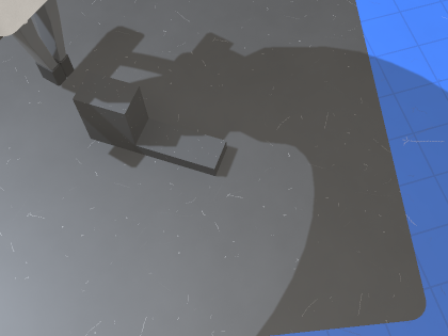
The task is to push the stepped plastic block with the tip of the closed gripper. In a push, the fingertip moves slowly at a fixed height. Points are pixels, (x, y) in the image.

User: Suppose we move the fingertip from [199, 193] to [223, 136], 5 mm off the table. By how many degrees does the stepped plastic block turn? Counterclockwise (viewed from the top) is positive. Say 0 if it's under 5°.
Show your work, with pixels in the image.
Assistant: In the image, it goes mostly up.
The center of mass is at [131, 121]. Projected to the push's height, it's at [135, 133].
The push's line passes right of the center of mass.
Pushing up, right of the center of mass, turns it counterclockwise.
Answer: 30
